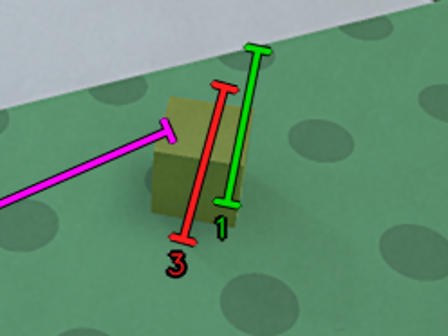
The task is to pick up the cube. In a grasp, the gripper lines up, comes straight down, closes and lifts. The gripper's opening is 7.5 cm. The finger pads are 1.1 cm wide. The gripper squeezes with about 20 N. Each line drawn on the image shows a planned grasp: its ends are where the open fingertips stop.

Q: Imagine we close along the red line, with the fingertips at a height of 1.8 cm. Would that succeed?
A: Yes
